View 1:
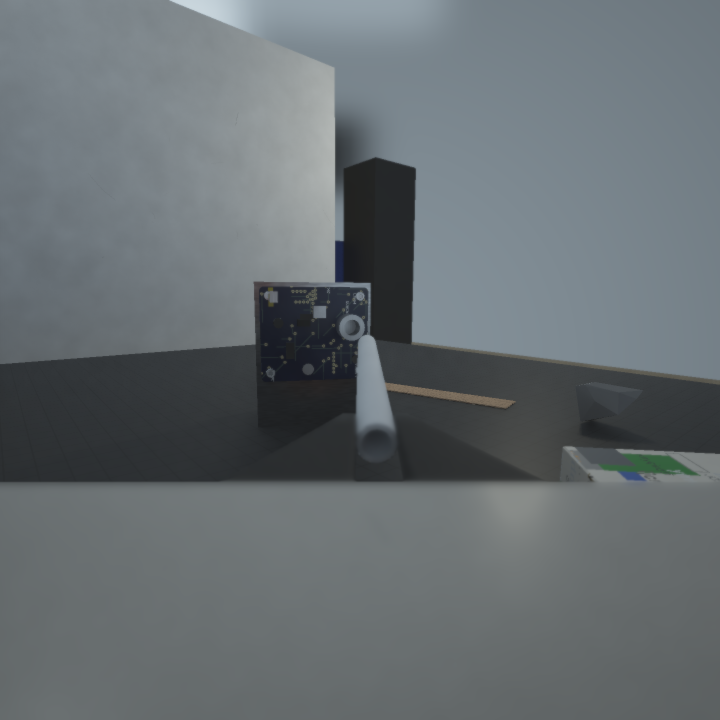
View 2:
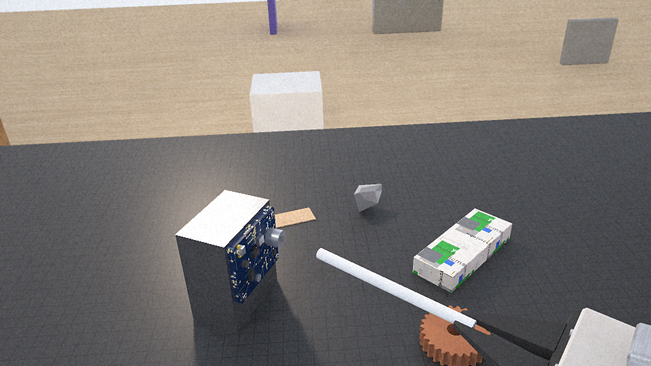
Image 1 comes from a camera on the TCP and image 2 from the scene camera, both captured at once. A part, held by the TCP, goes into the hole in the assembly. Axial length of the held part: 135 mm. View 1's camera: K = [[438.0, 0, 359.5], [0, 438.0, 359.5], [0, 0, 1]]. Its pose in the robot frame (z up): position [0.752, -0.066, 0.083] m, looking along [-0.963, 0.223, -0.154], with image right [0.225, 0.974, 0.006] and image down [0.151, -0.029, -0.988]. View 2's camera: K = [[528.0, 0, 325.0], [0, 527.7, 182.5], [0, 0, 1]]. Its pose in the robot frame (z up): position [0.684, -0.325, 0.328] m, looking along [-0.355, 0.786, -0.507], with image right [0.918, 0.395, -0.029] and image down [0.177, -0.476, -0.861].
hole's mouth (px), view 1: (352, 327)
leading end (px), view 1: (366, 343)
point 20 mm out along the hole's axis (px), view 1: (359, 330)
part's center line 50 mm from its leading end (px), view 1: (368, 363)
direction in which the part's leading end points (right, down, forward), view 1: [0.00, -0.19, 0.98]
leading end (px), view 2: (319, 253)
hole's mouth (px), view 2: (281, 239)
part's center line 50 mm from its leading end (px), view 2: (370, 277)
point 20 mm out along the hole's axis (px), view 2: (303, 244)
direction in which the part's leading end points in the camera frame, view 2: [-0.81, -0.31, 0.50]
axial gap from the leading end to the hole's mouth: 34 mm
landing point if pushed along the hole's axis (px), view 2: (282, 244)
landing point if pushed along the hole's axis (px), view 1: (352, 337)
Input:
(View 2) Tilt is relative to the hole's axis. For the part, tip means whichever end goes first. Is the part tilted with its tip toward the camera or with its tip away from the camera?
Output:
It's tilted 8° with its tip away from the camera.
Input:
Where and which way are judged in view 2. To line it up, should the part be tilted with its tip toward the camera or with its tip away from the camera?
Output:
Tilt it 8° with its tip toward the camera.
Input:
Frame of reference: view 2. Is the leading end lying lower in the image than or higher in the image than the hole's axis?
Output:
lower
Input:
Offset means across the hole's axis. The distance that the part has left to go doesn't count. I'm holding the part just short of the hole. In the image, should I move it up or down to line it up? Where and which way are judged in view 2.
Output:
up
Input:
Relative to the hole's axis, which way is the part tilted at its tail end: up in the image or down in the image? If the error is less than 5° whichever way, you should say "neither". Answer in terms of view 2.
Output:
down
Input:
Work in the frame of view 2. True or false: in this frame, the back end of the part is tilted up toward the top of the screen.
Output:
False
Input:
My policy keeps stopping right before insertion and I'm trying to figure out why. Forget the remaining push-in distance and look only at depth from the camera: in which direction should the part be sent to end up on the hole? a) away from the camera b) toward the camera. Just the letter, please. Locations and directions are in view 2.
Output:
b
